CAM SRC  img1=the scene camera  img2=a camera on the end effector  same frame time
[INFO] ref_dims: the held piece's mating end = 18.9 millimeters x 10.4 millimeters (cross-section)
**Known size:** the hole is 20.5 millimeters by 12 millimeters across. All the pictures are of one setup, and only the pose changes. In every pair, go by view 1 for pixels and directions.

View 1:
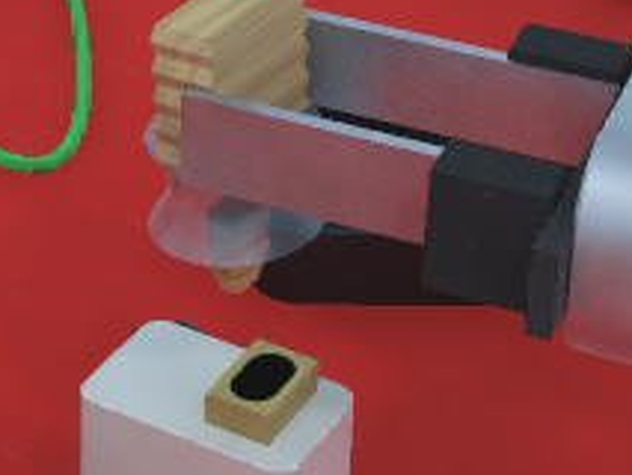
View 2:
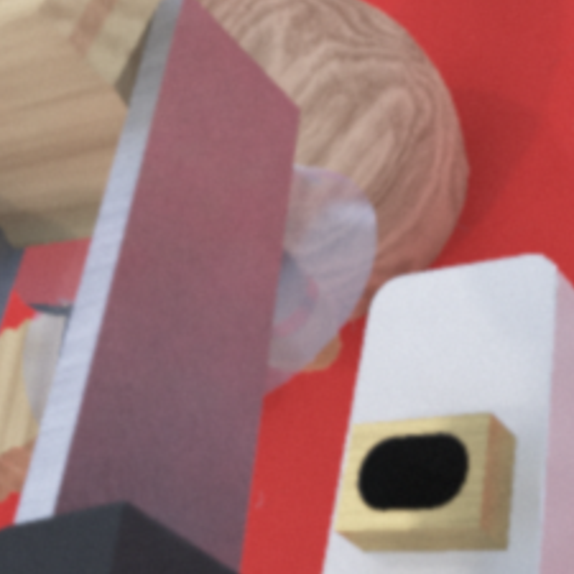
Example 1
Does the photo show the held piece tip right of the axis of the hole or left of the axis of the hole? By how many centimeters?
0.7 cm left

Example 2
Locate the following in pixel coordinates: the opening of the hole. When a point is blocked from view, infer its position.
(263, 376)

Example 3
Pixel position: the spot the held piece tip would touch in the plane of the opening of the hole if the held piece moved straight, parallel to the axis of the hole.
(236, 373)

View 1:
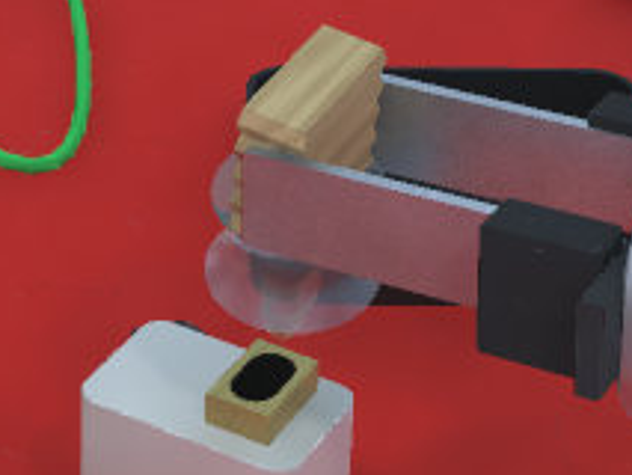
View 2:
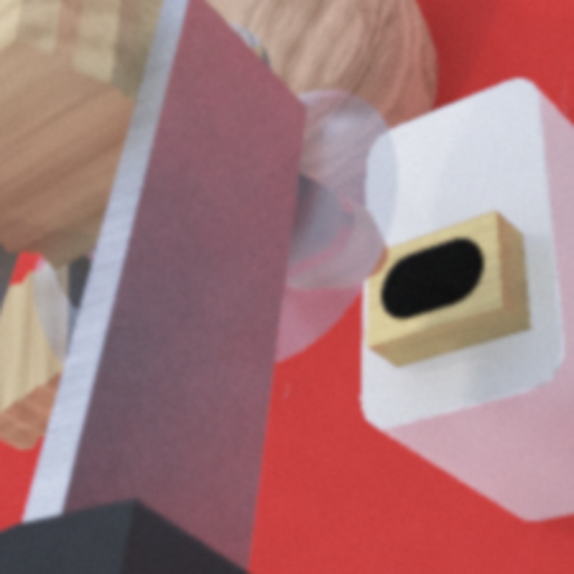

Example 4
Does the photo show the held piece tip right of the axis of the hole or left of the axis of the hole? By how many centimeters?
0.5 cm right

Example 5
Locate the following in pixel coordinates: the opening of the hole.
(263, 376)

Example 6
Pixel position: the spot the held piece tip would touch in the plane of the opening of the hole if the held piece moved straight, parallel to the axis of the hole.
(283, 386)

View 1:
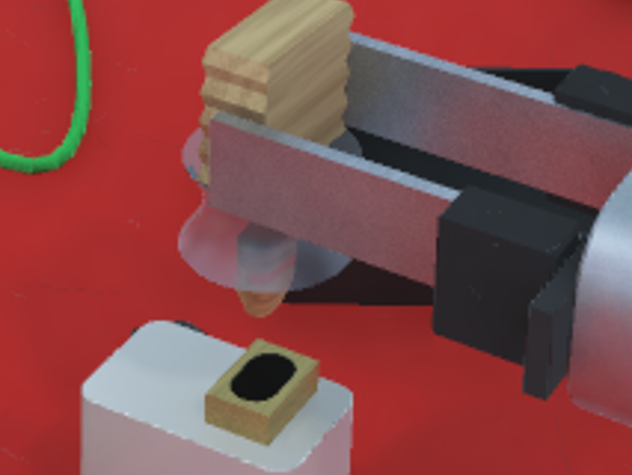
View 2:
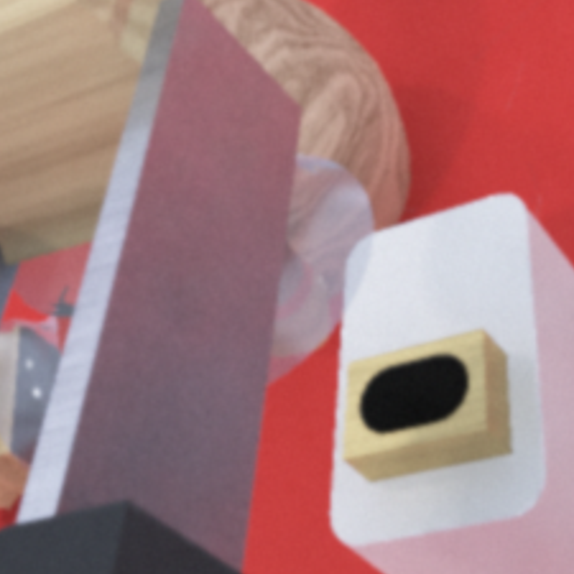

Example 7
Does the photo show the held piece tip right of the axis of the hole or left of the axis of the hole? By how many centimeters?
0.1 cm left

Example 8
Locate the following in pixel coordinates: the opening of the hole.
(263, 376)

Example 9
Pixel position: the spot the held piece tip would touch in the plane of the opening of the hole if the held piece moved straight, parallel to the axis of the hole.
(260, 391)

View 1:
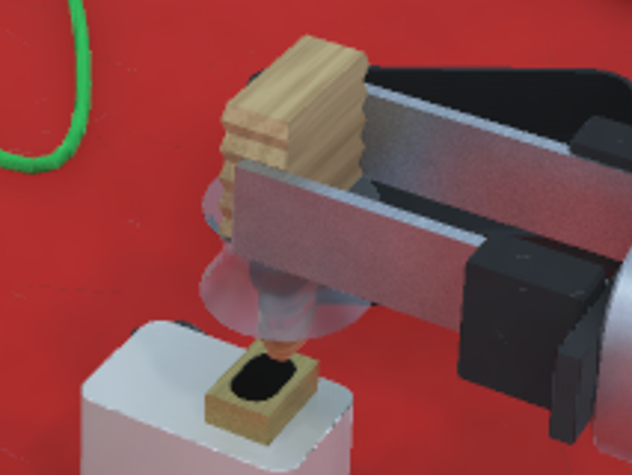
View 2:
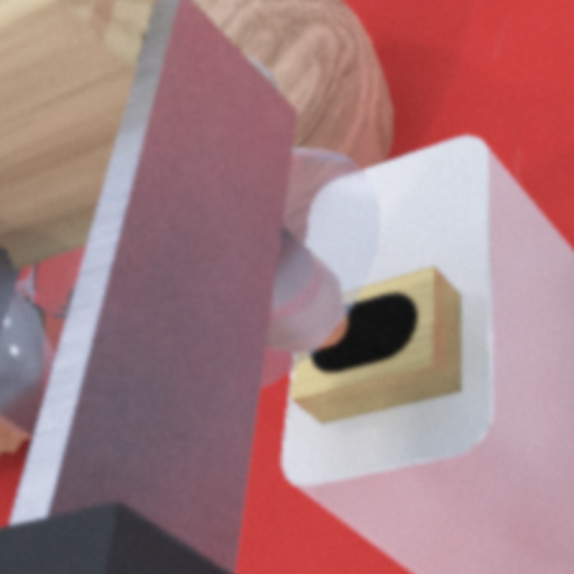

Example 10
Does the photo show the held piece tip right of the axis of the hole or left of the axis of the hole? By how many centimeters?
0.5 cm right

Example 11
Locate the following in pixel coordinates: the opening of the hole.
(263, 376)

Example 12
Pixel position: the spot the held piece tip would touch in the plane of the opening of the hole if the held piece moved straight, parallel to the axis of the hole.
(283, 386)
